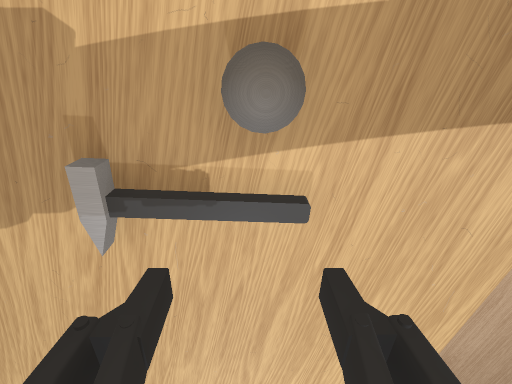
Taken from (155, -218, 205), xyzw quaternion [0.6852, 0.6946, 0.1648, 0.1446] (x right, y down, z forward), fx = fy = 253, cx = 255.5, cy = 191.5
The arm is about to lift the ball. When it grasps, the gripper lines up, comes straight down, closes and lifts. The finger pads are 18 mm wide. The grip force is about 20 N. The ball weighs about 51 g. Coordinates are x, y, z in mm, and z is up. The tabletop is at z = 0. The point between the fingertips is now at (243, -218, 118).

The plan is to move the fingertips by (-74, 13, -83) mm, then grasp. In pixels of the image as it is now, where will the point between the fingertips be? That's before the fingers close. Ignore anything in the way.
(269, 96)

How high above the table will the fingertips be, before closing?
35 mm

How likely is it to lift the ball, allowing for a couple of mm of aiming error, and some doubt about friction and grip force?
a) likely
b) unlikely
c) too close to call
c

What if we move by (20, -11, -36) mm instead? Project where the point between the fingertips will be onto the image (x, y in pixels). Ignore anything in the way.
(228, 264)
